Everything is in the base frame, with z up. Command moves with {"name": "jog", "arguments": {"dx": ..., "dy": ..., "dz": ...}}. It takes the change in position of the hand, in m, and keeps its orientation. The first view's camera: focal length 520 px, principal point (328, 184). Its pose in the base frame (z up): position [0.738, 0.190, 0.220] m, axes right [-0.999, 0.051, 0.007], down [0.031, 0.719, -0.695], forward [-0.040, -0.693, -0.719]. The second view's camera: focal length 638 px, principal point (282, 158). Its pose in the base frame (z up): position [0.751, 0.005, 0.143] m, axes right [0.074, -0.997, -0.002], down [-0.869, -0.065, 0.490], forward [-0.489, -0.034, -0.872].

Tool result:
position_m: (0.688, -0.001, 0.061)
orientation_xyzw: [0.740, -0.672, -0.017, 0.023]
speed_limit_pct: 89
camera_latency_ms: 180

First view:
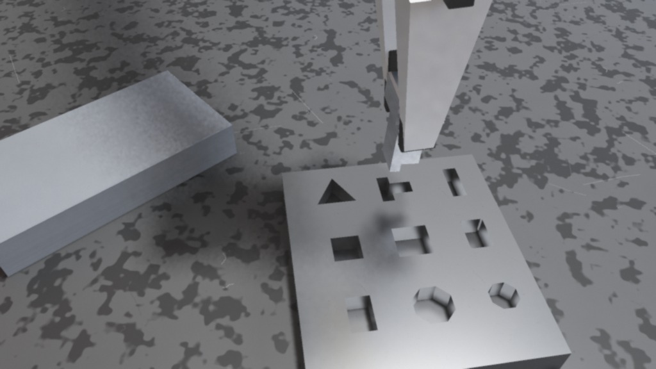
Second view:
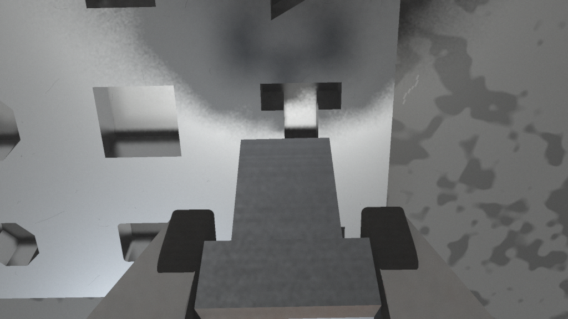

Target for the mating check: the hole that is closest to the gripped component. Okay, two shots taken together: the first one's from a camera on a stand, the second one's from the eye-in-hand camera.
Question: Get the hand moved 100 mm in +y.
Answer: {"name": "jog", "arguments": {"dx": 0.000, "dy": 0.100, "dz": 0.000}}
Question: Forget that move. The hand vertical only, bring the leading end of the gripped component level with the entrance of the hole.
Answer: {"name": "jog", "arguments": {"dx": 0.000, "dy": 0.000, "dz": -0.024}}
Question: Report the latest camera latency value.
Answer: 180 ms
